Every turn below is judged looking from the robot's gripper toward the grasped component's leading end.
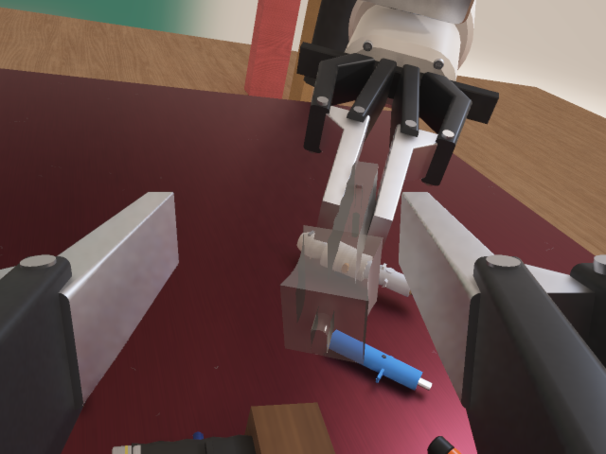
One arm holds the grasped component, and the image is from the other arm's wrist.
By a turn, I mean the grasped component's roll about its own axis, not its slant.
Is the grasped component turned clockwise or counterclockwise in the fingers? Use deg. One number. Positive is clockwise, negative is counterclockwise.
10

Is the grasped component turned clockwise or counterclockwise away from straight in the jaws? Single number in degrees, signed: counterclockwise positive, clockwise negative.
-10
